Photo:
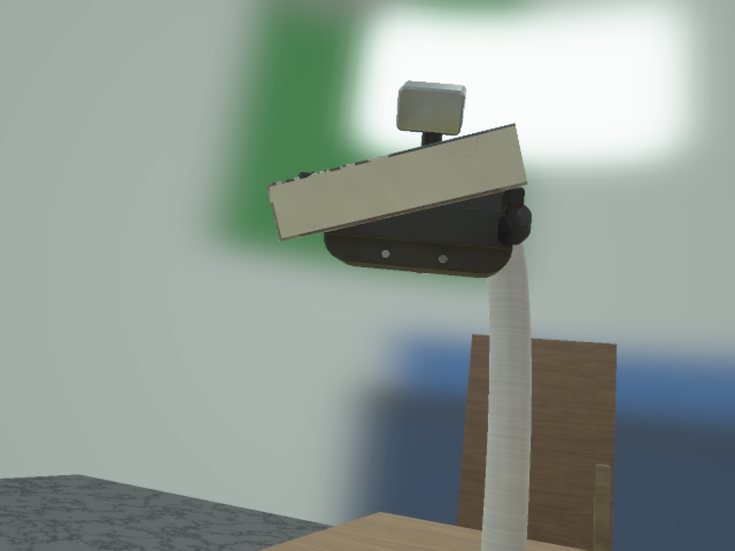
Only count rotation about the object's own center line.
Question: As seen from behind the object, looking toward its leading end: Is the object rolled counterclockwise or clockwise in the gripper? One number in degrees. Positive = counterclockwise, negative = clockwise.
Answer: -17.3
